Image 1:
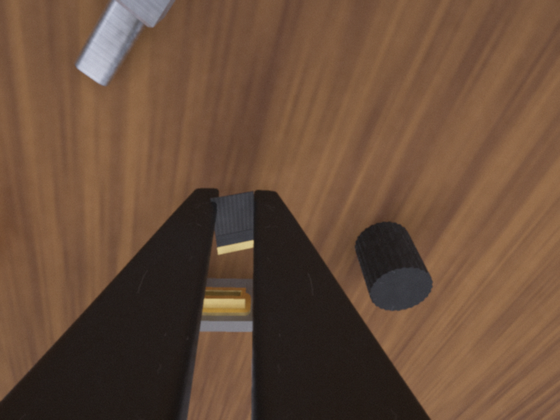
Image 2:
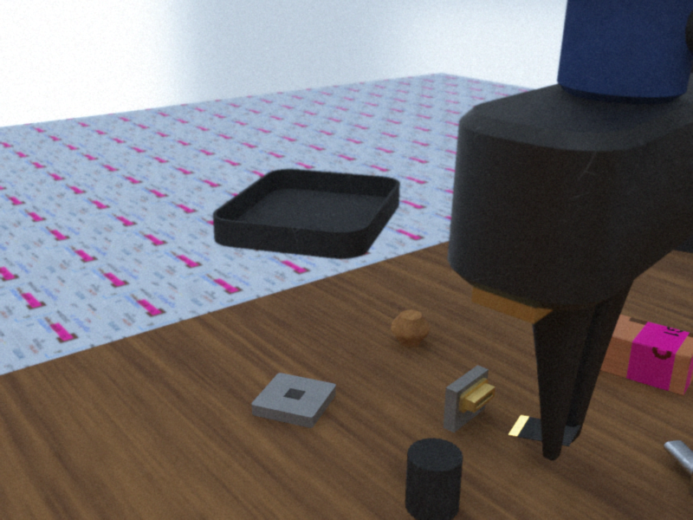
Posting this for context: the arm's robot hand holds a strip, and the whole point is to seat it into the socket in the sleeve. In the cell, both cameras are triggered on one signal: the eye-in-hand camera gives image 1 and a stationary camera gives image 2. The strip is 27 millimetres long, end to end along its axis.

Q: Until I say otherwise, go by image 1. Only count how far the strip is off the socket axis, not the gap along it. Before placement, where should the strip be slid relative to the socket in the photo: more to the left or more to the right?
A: It should be slid more to the left.
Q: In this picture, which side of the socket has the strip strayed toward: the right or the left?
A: It has strayed toward the right.
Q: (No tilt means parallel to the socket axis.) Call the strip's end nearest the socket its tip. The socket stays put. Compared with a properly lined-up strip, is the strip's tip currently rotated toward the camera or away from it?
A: The tip is rotated 13° away from the camera.
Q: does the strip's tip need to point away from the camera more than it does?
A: no
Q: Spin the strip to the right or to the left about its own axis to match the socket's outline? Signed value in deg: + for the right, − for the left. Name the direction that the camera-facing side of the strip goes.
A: -14
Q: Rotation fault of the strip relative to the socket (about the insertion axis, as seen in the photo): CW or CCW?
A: CCW
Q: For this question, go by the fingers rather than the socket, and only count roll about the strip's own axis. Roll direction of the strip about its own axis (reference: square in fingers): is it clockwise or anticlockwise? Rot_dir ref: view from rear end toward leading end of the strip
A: anticlockwise
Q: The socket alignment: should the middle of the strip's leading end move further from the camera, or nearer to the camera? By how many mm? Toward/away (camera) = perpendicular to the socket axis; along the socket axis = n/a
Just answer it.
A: nearer, 2.4 mm
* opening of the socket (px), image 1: (221, 293)
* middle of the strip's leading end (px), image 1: (236, 250)
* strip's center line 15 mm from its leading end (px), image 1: (234, 222)
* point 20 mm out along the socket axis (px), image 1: (220, 251)
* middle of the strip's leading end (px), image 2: (514, 425)
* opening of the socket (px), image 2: (484, 399)
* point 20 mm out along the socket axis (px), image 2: (524, 416)
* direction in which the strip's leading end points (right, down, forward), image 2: [-0.77, -0.02, 0.64]
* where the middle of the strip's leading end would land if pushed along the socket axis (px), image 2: (478, 409)
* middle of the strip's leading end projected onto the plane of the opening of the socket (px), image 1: (236, 287)
